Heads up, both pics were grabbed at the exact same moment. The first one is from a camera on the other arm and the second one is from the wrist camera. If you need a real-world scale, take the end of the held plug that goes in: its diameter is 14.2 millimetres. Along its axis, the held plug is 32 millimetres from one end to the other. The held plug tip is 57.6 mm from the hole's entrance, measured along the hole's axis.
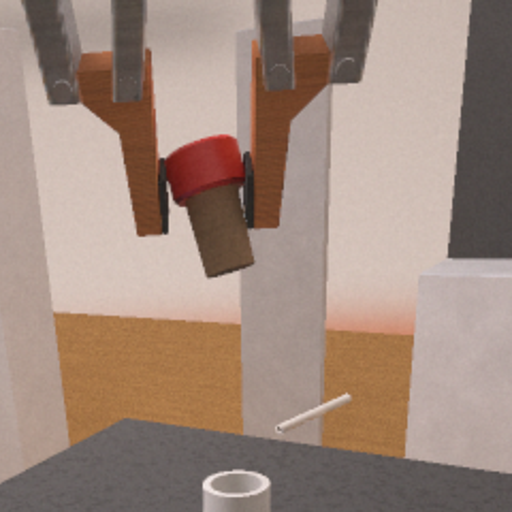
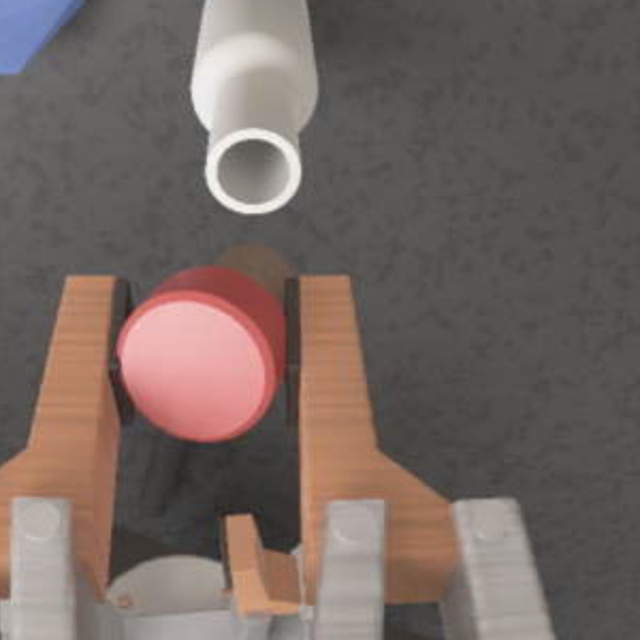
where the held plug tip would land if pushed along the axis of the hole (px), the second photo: x=254, y=126
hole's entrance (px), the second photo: x=253, y=172
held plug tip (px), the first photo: x=230, y=270
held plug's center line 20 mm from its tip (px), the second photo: x=217, y=336
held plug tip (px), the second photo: x=252, y=287
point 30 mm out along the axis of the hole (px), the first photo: x=233, y=381
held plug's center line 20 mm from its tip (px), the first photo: x=211, y=194

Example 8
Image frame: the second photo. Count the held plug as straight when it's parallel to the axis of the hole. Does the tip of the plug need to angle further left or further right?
Further left

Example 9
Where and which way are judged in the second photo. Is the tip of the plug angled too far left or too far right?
Too far right

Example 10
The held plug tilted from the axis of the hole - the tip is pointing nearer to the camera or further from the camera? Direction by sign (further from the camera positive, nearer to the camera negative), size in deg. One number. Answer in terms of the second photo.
14

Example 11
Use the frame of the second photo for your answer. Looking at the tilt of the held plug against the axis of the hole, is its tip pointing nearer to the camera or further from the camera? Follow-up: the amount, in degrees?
14° further
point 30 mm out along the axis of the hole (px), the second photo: x=252, y=249
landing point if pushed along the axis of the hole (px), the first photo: x=235, y=470

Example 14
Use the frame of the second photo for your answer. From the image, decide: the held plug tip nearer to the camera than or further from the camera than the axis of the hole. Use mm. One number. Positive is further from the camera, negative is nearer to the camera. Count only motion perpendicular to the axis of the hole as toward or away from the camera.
-10.2
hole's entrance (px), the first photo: x=236, y=483

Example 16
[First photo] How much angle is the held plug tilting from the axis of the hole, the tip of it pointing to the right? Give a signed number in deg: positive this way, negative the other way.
14

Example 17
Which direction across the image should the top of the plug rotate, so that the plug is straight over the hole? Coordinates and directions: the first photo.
Right
